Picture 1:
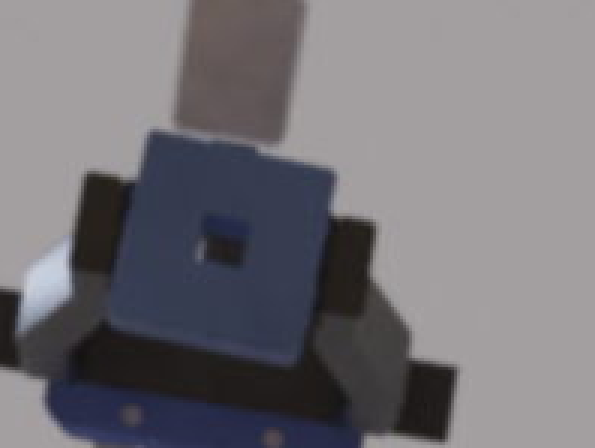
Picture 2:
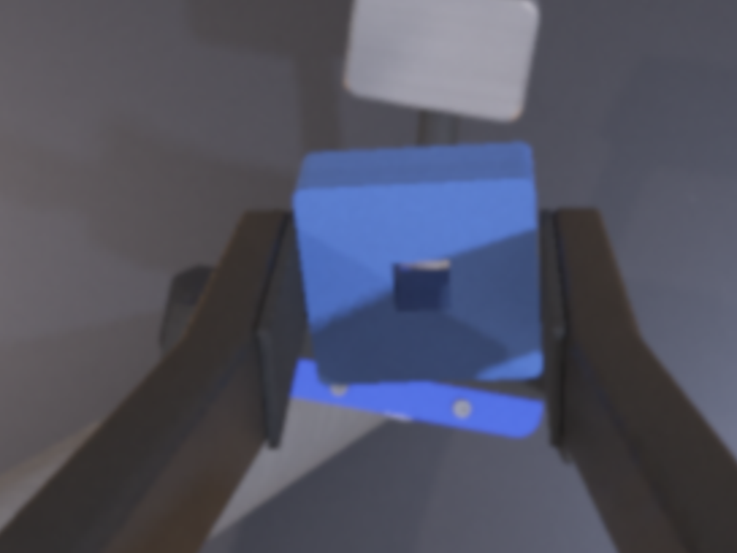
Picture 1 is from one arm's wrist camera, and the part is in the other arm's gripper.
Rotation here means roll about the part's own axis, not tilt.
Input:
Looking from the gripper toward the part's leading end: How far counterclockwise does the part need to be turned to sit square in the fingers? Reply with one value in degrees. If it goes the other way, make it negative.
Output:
-3
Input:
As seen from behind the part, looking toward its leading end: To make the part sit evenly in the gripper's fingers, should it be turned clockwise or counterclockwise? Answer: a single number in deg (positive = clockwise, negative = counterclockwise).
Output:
3
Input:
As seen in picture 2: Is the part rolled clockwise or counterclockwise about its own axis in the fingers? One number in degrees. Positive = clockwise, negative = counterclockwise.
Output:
-3
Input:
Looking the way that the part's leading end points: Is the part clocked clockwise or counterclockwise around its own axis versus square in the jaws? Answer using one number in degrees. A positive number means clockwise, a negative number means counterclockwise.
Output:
-3
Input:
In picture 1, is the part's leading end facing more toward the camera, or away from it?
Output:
Toward
